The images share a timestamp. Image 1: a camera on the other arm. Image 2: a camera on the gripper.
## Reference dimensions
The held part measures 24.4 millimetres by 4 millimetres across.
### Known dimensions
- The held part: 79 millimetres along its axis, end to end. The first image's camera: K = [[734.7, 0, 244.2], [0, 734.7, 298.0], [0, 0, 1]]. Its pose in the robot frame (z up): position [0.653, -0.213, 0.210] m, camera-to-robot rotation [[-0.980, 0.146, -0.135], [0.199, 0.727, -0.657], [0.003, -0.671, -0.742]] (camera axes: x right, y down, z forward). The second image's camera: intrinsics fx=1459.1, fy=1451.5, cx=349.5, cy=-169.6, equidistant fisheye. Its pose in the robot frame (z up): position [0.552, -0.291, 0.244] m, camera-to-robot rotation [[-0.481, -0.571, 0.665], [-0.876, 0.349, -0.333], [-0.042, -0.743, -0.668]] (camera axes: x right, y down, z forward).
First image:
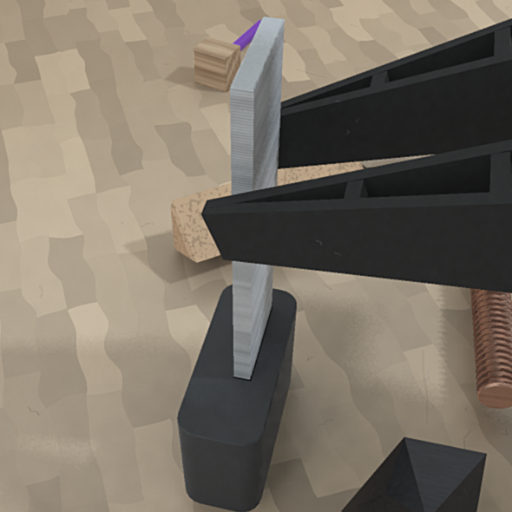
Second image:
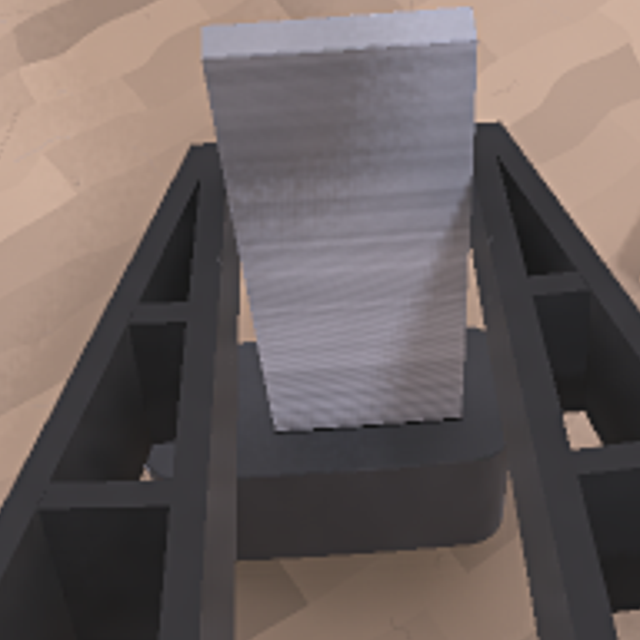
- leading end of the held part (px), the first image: [253, 340]
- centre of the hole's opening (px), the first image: [253, 340]
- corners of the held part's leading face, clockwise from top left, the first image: [256, 303], [271, 306], [250, 380], [233, 376]
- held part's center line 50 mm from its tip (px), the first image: [256, 184]
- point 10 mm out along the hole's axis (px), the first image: [254, 314]
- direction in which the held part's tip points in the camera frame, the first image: [0.00, 0.67, 0.74]
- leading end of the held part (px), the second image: [367, 412]
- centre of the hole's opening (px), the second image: [367, 412]
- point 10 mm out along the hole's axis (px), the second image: [365, 380]
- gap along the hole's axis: 0 mm
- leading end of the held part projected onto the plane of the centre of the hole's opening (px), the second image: [367, 412]
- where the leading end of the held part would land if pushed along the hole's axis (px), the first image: [253, 340]
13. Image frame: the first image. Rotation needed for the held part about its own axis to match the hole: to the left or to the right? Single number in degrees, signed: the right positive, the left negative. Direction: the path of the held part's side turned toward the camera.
0
